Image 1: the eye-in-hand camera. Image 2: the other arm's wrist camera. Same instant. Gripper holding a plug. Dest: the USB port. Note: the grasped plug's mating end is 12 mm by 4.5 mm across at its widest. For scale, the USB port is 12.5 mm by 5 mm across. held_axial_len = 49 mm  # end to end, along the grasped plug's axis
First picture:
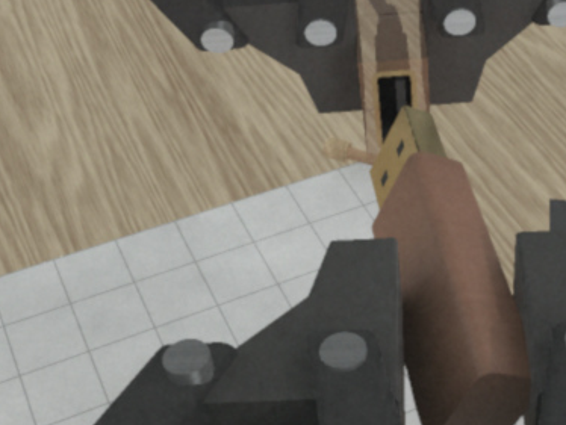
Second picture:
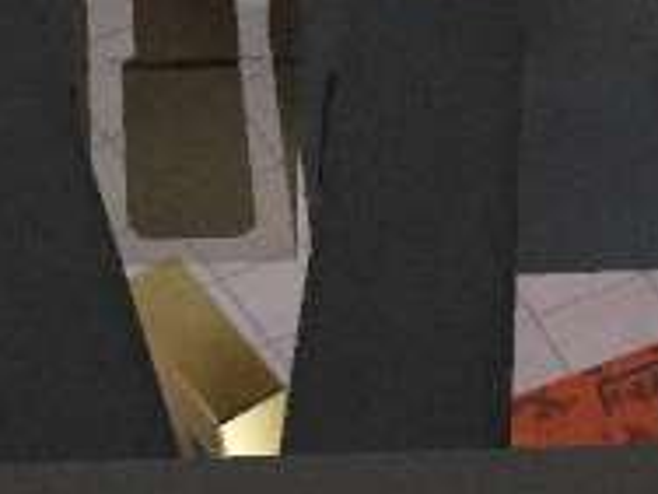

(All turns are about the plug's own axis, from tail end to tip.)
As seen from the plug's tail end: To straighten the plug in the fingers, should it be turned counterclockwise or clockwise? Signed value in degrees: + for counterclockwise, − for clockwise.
28.0

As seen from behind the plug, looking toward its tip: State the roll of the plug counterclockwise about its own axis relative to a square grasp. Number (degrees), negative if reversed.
-28.0

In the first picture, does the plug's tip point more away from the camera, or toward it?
Away
